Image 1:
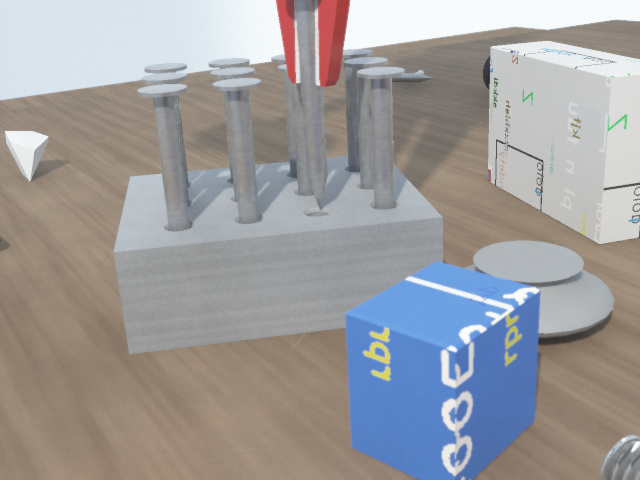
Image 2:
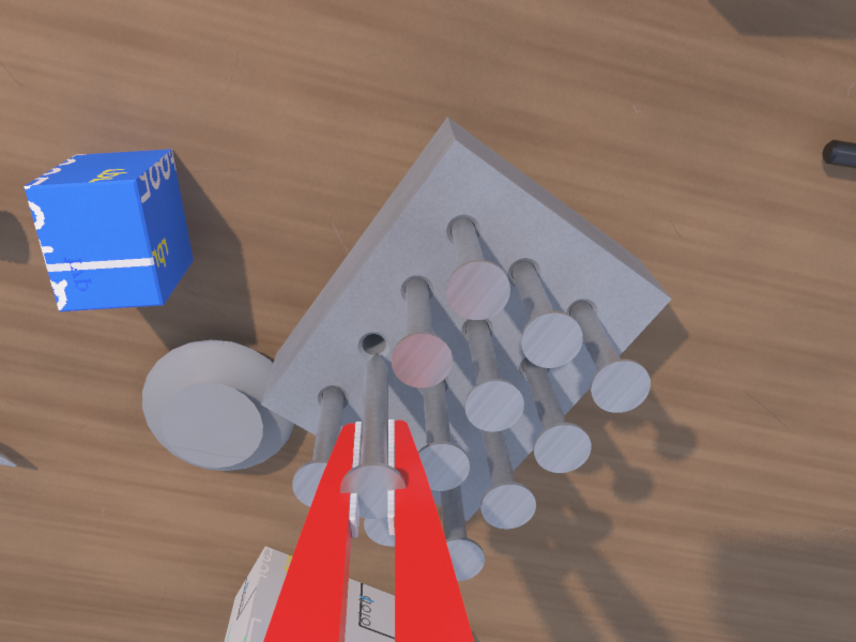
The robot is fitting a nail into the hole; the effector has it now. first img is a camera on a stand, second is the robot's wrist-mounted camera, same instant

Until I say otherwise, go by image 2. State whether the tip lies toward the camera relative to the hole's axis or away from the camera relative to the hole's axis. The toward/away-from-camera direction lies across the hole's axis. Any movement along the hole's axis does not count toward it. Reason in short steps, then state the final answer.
Image 2: tip at (376, 353), hole at (373, 346)
Image 1: tip at (319, 205), hole at (317, 211)
Let g be the gap along the axis, d the offset away from image 2's camera, and s the offset to the right in image 2
s ≈ 0.9 mm
In image 2 it looks 1.9 mm out along the axis: 0.45 g + 0.89 d = 1.9
In image 1 it looks 1.7 mm out along the axis: 0.94 g + 0.21 d + 0.25 s = 1.7
Solving: g = 1.2 mm, d = 1.5 mm
=> away
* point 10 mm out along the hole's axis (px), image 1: (315, 176)
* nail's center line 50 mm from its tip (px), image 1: (307, 17)
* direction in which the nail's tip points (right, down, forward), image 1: [0.06, 0.94, 0.34]
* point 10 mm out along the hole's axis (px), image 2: (372, 365)
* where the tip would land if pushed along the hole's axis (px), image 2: (377, 351)
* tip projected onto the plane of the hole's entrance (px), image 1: (319, 209)
